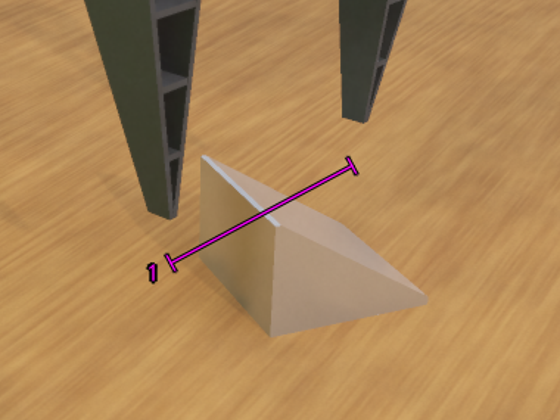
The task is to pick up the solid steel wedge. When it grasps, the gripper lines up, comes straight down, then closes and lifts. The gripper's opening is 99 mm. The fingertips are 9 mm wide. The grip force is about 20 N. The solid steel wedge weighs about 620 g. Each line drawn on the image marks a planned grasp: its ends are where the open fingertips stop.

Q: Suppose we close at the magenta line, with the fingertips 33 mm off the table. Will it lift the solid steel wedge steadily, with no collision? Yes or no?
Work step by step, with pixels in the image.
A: Open fingertips: [170, 263] and [352, 165]
Way in: clear.
The fingers overlap it by 8 mm from their tips.
They meet a corner or a slope.
That's too steep for friction to hold.
Answer: No
